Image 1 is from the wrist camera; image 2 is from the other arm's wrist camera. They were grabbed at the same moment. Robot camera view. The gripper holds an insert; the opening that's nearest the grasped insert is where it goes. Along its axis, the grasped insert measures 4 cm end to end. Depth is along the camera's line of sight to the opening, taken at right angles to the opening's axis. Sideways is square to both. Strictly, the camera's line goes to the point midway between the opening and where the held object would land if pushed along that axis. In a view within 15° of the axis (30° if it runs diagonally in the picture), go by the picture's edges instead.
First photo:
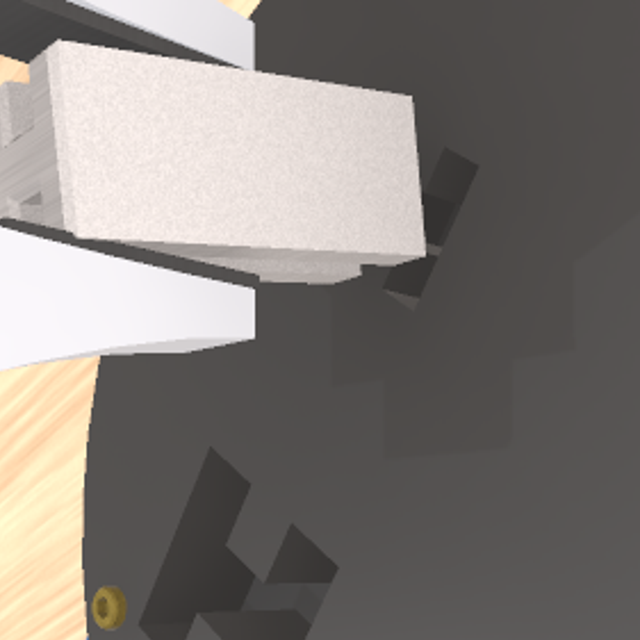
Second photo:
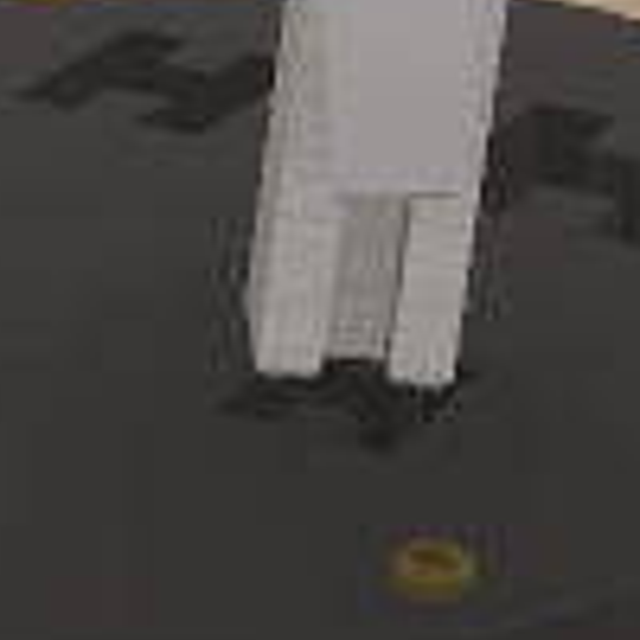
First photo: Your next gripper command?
Tilt the insert's back end 9° toward the top of the picture and 5° to the near side, pivoting on its tip. Roll it 34° clockwise, as seen from its back end. Shift the insert 0.8 mm toward the bottom of the picture. Then guide it straight in.
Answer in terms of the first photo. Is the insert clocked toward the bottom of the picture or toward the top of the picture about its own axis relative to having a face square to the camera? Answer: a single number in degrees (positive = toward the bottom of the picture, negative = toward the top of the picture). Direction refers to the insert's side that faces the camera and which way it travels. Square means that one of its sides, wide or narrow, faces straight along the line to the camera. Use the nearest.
-16
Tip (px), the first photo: (375, 195)
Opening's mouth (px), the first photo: (397, 210)
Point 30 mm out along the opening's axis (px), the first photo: (180, 142)
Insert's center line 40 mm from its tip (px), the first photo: (21, 163)
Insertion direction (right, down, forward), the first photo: [0.69, 0.01, 0.73]
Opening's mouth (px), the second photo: (349, 389)
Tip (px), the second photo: (344, 349)
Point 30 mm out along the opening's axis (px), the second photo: (352, 59)
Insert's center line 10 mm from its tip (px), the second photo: (360, 235)
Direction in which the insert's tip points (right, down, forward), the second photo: [-0.14, 0.98, 0.12]
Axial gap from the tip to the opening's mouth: 4.1 mm
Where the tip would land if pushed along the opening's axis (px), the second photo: (344, 393)
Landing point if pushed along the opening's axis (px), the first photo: (401, 203)
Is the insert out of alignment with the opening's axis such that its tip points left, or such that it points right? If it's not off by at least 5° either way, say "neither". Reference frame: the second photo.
Left
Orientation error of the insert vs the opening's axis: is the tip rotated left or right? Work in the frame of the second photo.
Left
